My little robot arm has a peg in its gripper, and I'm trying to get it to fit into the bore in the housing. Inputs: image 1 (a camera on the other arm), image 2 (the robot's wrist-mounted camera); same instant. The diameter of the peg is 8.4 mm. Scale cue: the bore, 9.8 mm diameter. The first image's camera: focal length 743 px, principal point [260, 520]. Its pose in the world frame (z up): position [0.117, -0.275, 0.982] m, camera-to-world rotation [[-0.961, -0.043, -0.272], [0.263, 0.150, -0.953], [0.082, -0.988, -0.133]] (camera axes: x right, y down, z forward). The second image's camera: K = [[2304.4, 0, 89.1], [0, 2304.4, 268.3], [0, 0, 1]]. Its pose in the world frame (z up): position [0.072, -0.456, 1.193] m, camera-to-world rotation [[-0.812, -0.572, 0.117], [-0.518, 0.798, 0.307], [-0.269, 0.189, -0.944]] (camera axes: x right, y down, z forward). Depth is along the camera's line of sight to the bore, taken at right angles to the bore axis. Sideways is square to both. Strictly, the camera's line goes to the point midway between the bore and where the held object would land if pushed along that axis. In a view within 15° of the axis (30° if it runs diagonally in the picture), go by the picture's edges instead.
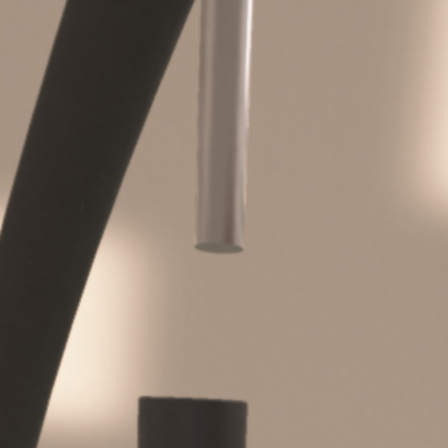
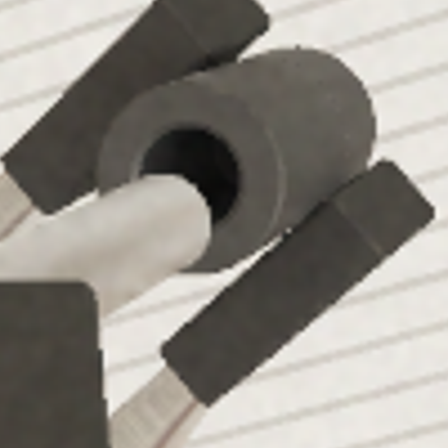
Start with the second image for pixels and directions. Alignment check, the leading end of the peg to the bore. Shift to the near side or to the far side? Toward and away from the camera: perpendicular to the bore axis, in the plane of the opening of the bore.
far side

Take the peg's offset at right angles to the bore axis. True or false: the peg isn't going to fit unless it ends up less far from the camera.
False

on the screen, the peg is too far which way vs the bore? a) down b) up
a

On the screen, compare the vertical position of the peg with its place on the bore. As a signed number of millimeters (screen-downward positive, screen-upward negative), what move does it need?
-2.4 mm

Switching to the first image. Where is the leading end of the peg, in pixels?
[218, 248]

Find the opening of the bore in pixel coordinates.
[193, 398]

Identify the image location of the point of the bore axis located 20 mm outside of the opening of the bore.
[197, 276]

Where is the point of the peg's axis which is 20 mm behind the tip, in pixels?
[223, 122]

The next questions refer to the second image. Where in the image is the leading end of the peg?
[162, 223]

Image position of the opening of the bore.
[187, 180]

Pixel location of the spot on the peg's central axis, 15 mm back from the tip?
[109, 251]

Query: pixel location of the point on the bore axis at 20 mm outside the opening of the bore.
[126, 209]

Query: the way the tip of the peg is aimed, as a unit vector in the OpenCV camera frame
[0.30, -0.16, 0.94]

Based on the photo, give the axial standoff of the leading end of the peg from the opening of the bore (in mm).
25.3

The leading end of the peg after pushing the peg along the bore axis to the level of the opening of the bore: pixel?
[235, 184]

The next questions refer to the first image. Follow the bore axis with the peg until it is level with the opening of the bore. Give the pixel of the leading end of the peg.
[213, 400]
